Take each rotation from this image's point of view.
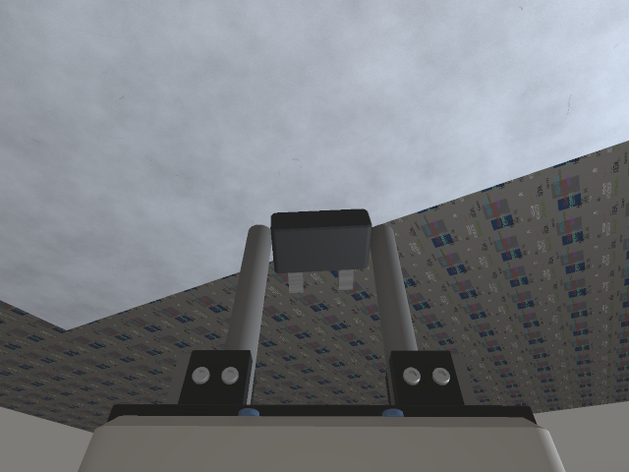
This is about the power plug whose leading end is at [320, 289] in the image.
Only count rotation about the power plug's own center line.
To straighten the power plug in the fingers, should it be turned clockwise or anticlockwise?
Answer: Clockwise
